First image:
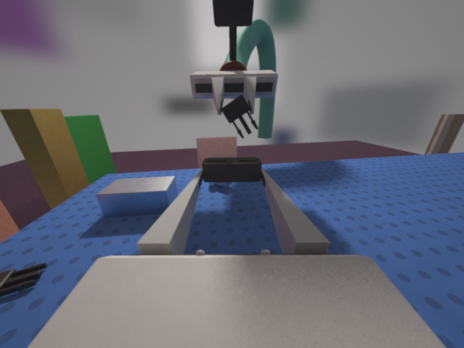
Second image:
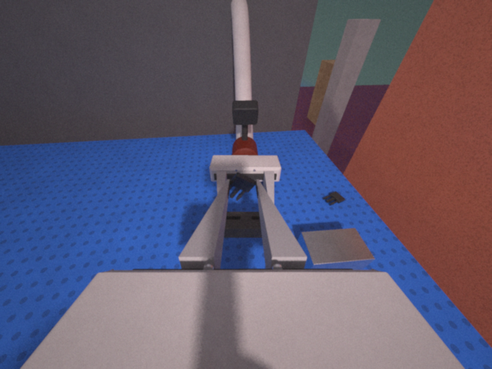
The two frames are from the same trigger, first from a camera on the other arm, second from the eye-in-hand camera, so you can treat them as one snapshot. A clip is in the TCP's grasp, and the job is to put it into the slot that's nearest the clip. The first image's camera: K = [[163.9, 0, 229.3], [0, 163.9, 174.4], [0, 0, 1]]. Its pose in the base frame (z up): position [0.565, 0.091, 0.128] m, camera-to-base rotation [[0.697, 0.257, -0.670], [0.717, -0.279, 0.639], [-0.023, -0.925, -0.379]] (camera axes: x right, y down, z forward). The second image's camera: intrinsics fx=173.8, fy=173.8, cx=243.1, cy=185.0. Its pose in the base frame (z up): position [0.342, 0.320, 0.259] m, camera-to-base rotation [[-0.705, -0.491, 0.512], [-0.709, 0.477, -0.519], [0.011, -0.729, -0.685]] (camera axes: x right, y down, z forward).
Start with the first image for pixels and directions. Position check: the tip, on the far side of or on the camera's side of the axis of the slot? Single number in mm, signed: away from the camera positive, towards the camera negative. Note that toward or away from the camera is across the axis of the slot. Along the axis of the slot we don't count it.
-7.8
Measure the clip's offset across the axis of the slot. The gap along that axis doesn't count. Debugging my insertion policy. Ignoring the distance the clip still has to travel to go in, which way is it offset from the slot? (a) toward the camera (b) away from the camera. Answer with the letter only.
a
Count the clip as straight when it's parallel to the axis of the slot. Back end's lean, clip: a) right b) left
b
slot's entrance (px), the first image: (248, 160)
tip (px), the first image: (250, 133)
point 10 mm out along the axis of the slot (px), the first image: (248, 152)
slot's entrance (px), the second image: (231, 217)
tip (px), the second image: (230, 196)
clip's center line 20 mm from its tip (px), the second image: (239, 186)
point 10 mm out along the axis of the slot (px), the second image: (231, 213)
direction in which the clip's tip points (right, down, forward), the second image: [-0.53, 0.61, 0.58]
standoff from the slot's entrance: 32.2 mm
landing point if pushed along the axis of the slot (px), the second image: (231, 213)
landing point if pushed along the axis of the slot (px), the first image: (249, 163)
